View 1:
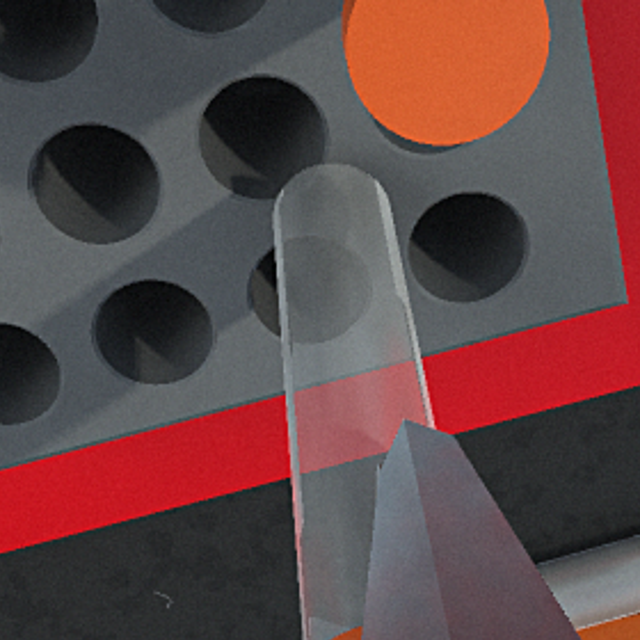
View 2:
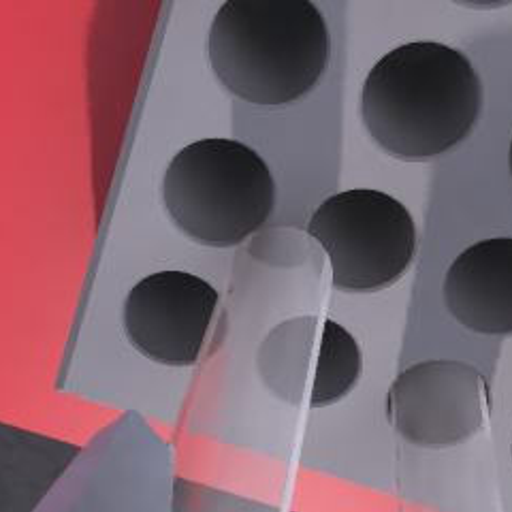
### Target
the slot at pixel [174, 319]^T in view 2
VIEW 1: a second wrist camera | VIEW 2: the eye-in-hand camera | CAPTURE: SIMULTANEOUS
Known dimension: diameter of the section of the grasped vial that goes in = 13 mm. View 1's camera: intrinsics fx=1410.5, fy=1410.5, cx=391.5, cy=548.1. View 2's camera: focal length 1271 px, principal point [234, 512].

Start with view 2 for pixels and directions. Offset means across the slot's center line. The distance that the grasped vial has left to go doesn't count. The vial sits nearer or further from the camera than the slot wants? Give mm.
Nearer, 12.0 mm.
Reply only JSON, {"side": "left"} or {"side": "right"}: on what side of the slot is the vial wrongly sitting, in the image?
{"side": "right"}
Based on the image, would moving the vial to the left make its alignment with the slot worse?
No
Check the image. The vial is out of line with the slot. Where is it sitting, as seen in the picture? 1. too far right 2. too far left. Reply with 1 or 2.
1
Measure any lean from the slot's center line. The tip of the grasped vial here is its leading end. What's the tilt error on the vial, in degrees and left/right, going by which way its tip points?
4° right
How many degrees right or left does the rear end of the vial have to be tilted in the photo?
4° right.
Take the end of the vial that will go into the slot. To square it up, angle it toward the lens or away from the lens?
Toward the lens
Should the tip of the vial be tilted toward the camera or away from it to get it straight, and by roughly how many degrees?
Toward the camera, 2°
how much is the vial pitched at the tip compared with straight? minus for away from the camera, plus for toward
-2°
